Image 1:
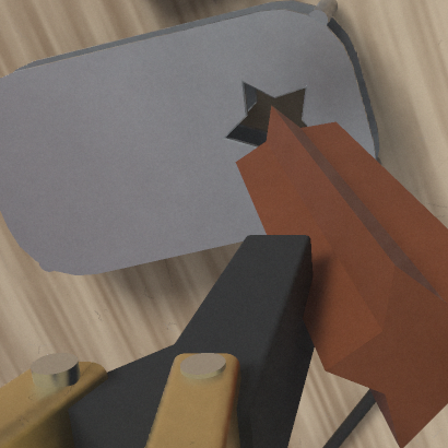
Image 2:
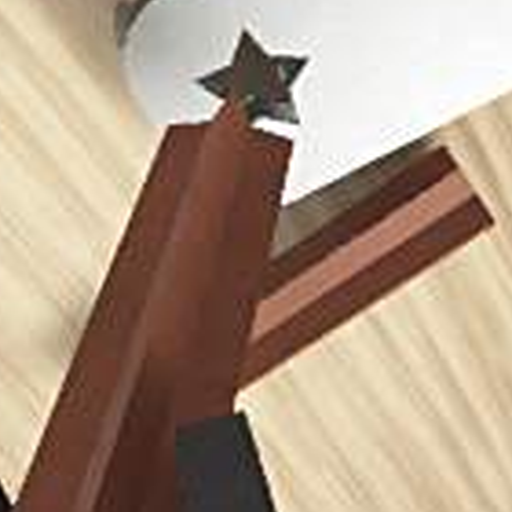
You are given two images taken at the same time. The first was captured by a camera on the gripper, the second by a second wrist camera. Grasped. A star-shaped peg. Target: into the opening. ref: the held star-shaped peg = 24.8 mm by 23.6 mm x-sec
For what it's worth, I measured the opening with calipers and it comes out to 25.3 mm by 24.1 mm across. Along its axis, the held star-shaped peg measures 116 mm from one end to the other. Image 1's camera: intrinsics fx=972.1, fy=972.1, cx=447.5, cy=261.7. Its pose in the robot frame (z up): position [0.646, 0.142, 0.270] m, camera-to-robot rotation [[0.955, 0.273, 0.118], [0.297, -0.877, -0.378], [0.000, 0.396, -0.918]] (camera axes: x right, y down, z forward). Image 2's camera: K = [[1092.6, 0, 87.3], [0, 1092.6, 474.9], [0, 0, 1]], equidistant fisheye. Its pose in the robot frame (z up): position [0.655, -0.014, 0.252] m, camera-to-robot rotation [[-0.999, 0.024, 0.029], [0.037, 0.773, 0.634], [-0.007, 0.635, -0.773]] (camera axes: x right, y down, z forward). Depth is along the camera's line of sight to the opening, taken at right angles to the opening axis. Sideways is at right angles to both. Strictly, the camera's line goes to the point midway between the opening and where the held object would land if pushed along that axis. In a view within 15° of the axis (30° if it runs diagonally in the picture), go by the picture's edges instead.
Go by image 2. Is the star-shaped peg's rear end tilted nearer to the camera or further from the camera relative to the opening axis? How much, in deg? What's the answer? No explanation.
4° further
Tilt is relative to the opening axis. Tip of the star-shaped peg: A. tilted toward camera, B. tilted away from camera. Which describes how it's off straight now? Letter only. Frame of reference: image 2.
A
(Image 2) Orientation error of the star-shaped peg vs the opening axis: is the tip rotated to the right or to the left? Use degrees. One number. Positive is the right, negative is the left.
17
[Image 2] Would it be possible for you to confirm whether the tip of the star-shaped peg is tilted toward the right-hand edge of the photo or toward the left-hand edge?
It is tilted toward the right-hand edge.
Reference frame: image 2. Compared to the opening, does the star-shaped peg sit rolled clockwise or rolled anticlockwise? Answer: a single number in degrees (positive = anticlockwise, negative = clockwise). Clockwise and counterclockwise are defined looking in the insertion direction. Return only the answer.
-13
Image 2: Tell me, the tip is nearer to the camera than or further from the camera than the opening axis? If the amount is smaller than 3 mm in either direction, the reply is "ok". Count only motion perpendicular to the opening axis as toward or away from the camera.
ok
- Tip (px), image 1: x=292, y=157
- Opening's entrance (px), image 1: x=274, y=126
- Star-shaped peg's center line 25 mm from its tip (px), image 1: x=310, y=183
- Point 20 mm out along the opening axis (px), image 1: x=260, y=149
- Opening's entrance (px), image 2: x=255, y=86
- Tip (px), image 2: x=230, y=149
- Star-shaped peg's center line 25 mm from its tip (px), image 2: x=208, y=221
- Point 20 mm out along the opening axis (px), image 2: x=268, y=118
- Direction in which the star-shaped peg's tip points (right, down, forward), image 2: [0.26, -0.73, 0.63]
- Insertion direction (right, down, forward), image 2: [0.01, -0.63, 0.77]
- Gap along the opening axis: 28.4 mm
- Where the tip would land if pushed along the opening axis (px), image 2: x=216, y=99
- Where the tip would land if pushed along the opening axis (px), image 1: x=308, y=124
